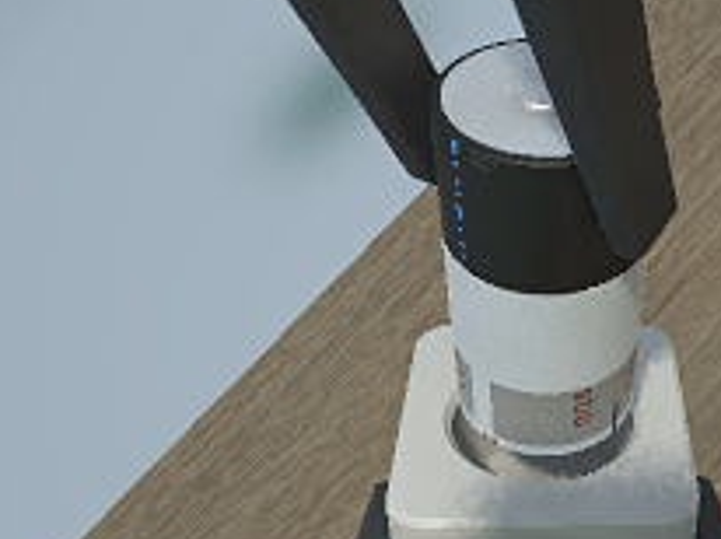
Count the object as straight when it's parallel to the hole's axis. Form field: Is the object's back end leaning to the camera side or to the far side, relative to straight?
The back end leans 11° to the camera side.

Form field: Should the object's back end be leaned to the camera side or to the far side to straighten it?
The back end should be leaned 11° to the far side.

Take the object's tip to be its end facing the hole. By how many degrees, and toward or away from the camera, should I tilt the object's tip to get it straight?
11 degrees, toward the camera.
